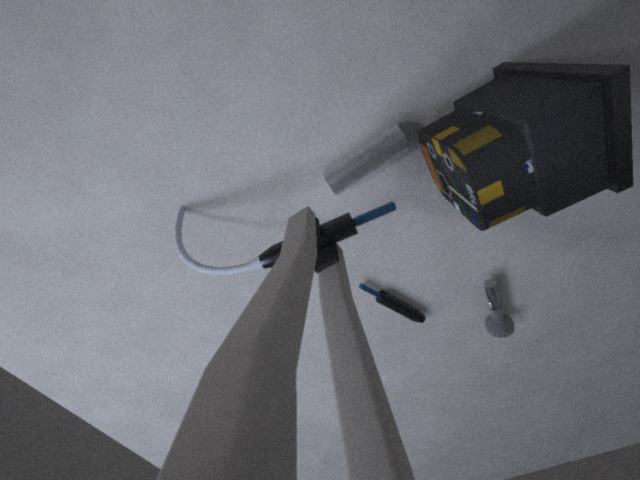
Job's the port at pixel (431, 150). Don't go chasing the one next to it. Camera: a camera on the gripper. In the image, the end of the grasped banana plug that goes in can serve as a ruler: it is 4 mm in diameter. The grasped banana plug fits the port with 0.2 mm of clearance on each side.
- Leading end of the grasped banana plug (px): [394, 205]
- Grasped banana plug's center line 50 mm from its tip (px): [282, 253]
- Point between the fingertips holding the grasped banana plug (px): [316, 235]
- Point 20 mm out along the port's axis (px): [391, 171]
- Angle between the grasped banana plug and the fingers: 85°
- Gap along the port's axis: 27.3 mm
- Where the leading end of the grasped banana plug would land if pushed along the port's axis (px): [459, 172]
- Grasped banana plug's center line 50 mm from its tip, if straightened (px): [289, 259]
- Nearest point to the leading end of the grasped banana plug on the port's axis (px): [377, 179]
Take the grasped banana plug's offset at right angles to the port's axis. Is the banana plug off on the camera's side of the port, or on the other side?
the camera's side
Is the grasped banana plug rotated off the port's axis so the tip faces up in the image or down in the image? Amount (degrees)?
Down, 5°
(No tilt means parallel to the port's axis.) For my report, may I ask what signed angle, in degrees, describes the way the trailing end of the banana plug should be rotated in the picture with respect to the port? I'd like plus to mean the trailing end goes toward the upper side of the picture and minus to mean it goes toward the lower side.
-5°
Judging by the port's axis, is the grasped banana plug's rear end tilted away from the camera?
No
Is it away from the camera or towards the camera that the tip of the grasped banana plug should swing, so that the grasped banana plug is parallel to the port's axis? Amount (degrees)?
Towards, 6°
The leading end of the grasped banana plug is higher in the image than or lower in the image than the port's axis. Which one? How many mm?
Lower, 13.6 mm
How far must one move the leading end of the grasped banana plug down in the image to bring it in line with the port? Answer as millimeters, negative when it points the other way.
-13.6
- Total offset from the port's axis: 27.5 mm
